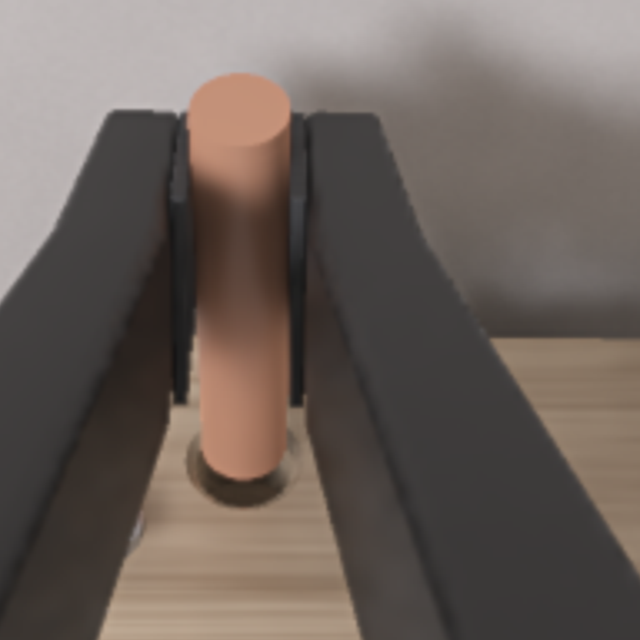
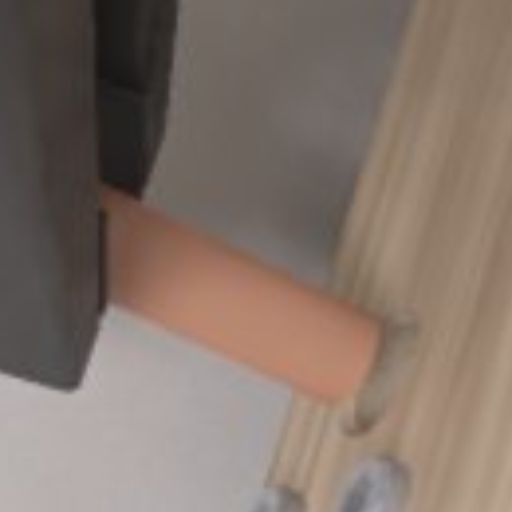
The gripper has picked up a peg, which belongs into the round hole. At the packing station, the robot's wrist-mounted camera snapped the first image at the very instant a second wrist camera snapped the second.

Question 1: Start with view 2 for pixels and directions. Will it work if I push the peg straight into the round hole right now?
Yes. It's lined up and straight, so push it straight in.
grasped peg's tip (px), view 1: (244, 443)
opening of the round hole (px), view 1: (244, 460)
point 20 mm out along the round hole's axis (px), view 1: (243, 310)
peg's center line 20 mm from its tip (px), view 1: (242, 290)
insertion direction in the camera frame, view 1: [-0.03, 0.67, 0.74]
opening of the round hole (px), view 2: (377, 372)
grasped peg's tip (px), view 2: (350, 360)
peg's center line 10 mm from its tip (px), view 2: (225, 300)
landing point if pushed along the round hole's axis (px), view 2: (376, 372)
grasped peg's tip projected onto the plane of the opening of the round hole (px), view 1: (244, 458)
